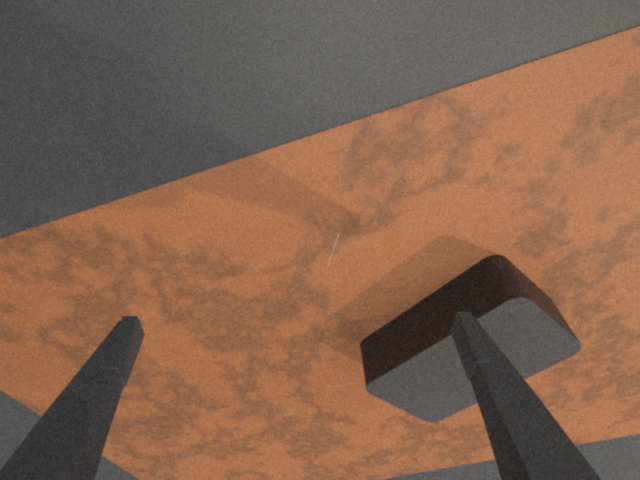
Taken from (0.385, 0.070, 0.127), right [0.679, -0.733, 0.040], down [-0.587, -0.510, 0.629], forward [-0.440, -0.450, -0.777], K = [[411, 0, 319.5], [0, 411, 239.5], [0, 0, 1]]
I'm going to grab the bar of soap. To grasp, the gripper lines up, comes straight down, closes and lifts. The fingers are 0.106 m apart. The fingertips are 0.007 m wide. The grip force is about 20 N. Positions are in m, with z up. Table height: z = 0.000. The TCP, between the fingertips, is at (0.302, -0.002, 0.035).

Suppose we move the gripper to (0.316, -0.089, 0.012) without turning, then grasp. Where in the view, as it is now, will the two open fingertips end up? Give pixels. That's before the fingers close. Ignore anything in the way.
(347, 348) and (571, 345)

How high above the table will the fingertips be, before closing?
0.012 m

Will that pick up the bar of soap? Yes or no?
Yes

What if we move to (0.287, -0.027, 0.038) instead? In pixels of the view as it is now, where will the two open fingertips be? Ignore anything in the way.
(181, 379) and (460, 374)

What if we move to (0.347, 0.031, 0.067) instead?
(46, 263) and (582, 260)

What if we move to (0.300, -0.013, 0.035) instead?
(166, 340) and (463, 335)
